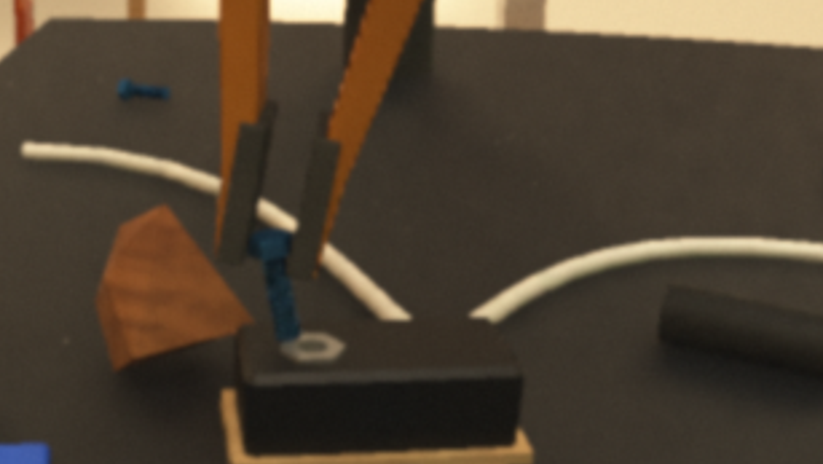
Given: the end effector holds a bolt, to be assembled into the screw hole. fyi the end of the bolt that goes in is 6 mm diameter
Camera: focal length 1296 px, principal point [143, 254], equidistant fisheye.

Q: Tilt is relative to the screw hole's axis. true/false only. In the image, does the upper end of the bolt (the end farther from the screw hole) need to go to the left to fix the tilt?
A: false

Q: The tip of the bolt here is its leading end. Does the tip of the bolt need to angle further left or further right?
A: Further left

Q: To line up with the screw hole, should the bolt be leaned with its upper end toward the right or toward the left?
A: Its upper end should be leaned toward the right.

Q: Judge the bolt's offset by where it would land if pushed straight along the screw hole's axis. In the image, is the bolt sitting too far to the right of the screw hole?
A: No

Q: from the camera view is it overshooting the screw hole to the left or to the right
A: to the left

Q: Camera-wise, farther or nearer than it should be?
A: Farther

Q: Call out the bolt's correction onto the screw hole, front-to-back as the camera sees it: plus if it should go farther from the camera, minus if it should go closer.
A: -2.8 mm

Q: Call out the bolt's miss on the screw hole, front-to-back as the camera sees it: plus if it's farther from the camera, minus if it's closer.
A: +2.8 mm
